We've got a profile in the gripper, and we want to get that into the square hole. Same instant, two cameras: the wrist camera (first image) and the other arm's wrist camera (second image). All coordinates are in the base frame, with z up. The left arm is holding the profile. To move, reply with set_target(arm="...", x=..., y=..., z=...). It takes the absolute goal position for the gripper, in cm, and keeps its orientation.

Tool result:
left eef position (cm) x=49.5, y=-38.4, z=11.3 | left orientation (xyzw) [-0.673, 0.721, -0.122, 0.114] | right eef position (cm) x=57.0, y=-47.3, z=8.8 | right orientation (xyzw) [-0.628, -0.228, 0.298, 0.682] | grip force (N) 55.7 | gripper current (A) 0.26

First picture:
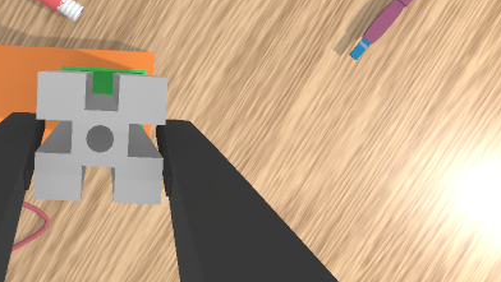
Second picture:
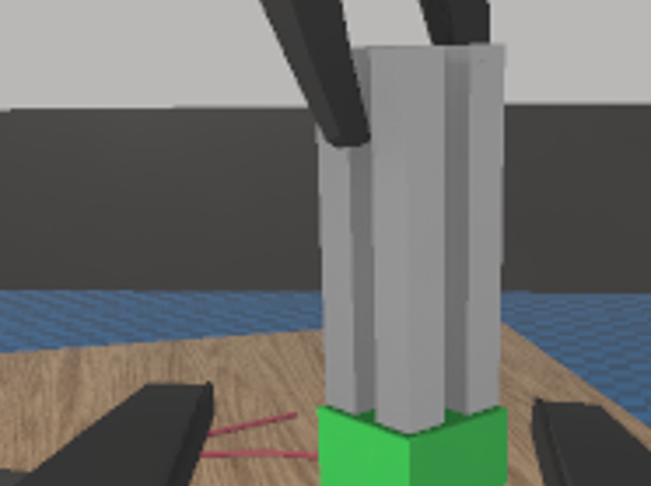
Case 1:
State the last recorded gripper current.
0.26 A

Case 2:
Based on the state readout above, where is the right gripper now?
x=57.0, y=-47.3, z=8.8

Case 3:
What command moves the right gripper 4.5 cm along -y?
set_target(arm="right", x=57.0, y=-51.8, z=8.8)
